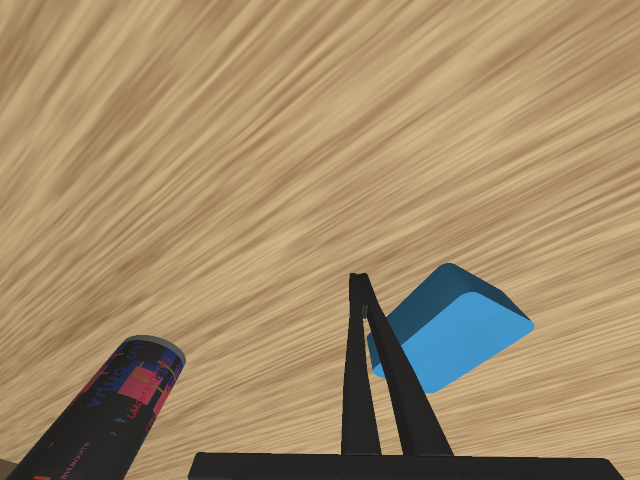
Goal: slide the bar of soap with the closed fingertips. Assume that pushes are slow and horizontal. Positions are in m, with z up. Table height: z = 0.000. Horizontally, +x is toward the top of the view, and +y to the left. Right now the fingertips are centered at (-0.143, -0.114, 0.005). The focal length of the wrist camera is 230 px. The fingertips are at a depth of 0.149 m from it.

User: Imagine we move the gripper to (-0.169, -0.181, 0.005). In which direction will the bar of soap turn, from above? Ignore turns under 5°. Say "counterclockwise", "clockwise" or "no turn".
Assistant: clockwise
